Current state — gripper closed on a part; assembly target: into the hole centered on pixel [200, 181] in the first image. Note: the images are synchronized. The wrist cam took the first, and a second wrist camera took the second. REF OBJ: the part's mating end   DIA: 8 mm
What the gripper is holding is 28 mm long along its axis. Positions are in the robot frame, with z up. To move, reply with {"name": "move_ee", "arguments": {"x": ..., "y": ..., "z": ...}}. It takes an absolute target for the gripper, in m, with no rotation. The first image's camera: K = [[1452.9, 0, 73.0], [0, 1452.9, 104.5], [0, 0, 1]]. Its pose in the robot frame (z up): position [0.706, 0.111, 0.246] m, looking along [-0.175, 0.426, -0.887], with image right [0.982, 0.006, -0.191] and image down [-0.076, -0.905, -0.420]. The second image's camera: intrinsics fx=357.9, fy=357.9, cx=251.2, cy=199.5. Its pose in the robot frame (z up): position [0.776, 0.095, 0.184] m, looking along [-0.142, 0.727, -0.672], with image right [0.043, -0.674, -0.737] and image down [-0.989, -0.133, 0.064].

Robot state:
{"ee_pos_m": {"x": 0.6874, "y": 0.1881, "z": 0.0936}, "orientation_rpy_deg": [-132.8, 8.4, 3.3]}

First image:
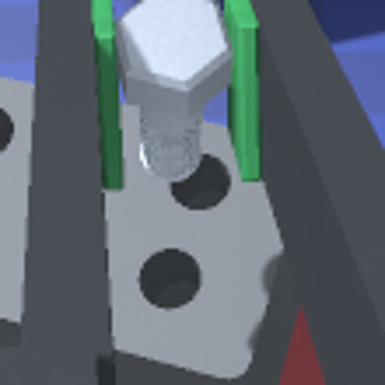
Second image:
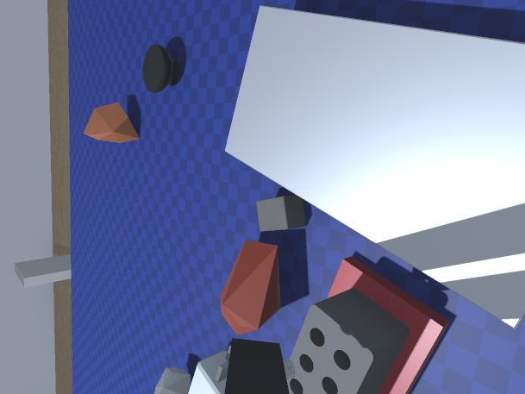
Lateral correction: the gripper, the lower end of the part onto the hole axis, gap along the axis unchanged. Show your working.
Now at {"x": 0.6874, "y": 0.1881, "z": 0.0936}
Move by {"x": 0.0007, "y": 0.0081, "z": 0.0000}
x: 0.6874 + 0.0007 = 0.6881
y: 0.1881 + 0.0081 = 0.1962
z: 0.0936 + 0.0000 = 0.0936
Final answer: {"name": "move_ee", "arguments": {"x": 0.6881, "y": 0.1962, "z": 0.0936}}
